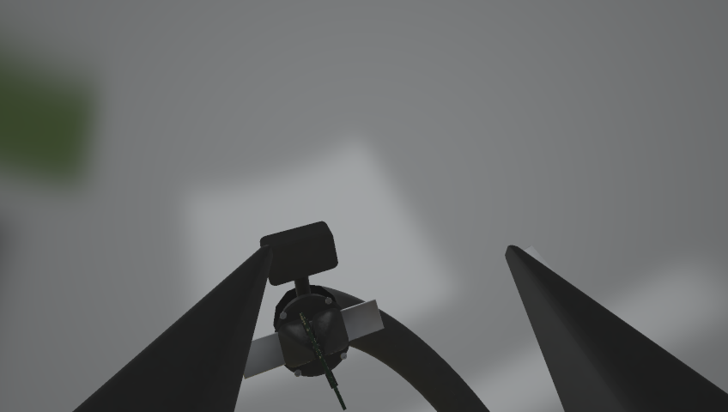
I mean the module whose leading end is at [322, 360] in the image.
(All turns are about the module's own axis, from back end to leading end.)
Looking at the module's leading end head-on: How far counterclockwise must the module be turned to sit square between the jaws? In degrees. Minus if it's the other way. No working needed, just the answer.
-10

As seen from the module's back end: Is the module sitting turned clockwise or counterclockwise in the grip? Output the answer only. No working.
Clockwise

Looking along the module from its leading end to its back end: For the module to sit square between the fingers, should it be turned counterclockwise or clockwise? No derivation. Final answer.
Clockwise
